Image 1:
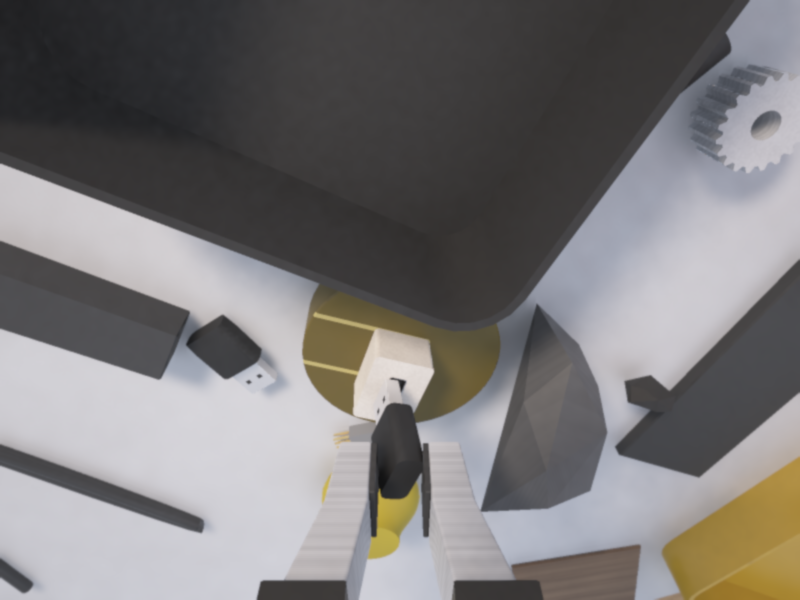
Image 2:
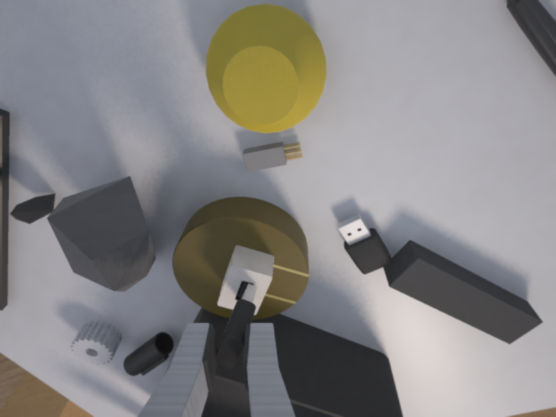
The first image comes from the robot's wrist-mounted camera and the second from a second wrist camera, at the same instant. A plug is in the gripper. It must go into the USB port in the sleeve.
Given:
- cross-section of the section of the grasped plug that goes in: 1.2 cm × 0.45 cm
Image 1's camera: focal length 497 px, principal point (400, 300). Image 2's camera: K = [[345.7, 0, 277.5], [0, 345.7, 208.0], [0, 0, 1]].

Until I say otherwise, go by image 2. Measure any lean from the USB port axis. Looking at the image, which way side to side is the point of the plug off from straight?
Right
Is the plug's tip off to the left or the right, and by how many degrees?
The right, 7°
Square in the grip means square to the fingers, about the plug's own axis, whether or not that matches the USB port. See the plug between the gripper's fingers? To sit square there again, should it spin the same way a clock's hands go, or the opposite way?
It should spin the opposite way to a clock's hands, by 20°.
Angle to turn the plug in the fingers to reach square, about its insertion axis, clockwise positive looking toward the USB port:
-20°
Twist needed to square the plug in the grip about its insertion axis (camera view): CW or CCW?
CCW
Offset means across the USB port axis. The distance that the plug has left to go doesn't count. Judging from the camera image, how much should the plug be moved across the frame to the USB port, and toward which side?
2 mm toward the left
